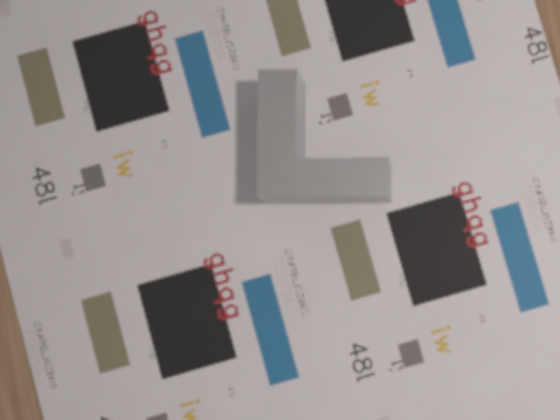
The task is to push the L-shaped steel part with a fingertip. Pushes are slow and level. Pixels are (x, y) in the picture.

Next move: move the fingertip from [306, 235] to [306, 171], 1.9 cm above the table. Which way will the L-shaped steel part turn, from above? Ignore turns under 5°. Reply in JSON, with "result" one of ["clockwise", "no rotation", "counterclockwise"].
{"result": "no rotation"}

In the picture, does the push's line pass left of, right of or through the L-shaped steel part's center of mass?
Through it

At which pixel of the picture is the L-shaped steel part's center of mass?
[308, 156]

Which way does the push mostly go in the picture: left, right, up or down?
up
